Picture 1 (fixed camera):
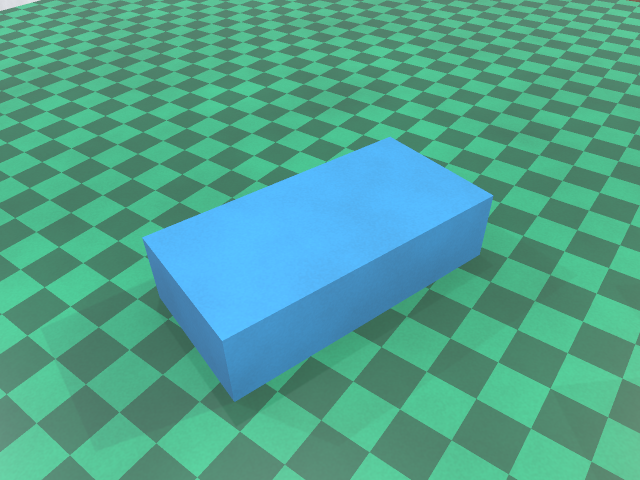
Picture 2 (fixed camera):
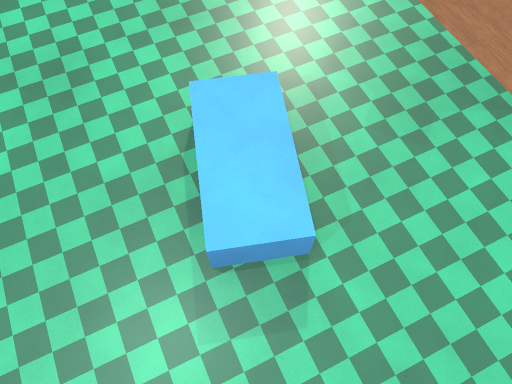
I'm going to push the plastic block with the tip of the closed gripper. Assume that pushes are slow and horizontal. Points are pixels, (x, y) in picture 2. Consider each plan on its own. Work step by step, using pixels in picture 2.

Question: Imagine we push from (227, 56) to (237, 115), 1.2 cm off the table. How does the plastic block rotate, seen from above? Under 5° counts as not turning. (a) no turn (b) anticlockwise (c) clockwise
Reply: Center of mass: (246, 163)
The line of the push goes through the center of mass.
That leaves almost no lever to turn it.
Answer: a

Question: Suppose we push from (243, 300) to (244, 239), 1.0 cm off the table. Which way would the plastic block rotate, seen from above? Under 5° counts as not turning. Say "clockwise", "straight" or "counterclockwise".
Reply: Center of mass: (246, 163)
The line of the push goes through the center of mass.
That leaves almost no lever to turn it.
Answer: straight

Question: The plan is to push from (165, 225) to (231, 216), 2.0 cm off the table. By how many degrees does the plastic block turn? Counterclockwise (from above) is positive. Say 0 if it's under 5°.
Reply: Center of mass: (246, 163)
Looking along the push, its line passes 3.2 cm right of the center of mass.
Pushing on the right turns it counterclockwise.
Answer: 16

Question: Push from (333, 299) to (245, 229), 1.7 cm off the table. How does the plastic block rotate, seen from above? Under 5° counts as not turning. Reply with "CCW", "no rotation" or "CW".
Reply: Center of mass: (246, 163)
Looking along the push, its line passes 2.9 cm left of the center of mass.
Pushing on the left turns it clockwise.
Answer: CW

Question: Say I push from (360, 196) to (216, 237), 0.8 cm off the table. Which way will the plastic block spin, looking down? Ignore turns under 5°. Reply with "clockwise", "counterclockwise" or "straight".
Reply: Center of mass: (246, 163)
Looking along the push, its line passes 3.3 cm left of the center of mass.
Pushing on the left turns it clockwise.
Answer: clockwise
